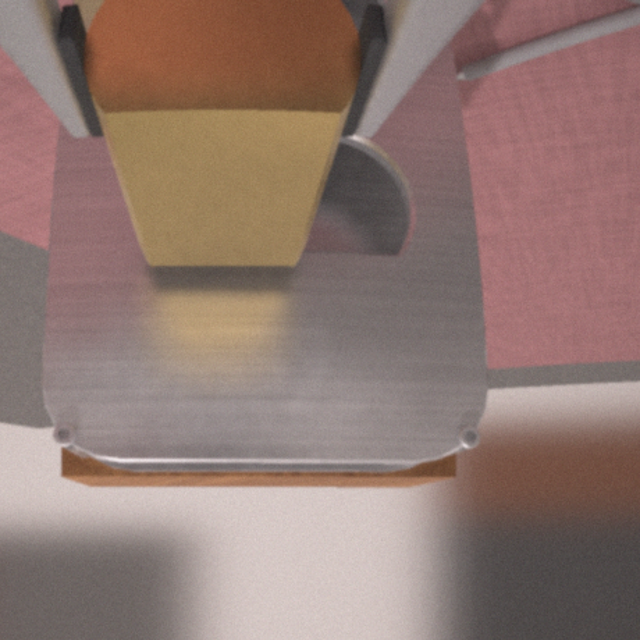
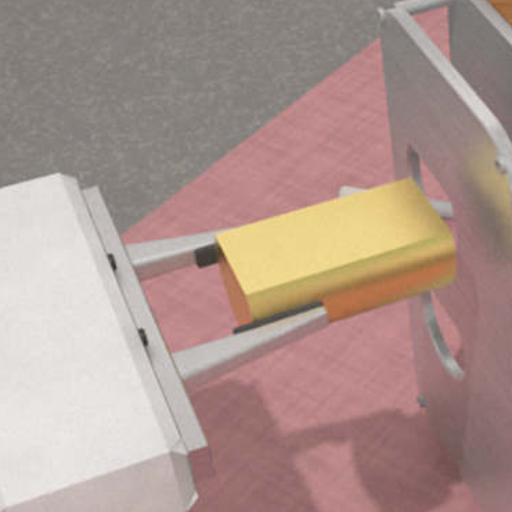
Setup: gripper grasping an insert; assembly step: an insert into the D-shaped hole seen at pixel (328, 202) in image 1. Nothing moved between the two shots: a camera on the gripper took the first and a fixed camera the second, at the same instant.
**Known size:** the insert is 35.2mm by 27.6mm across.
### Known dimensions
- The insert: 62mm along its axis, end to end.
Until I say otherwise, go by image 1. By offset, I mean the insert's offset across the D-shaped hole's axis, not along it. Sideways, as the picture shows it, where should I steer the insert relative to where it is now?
Further right

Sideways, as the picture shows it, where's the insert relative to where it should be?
Too far left

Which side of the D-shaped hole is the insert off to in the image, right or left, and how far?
Left, 21.2 mm

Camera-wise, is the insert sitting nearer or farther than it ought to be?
nearer

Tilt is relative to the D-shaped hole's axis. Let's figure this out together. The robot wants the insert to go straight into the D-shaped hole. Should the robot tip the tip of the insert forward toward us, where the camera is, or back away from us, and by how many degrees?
Forward toward us, 2 degrees.

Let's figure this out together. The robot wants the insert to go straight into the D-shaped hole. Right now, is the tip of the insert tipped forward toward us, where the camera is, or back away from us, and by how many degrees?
Back away from us, 2 degrees.
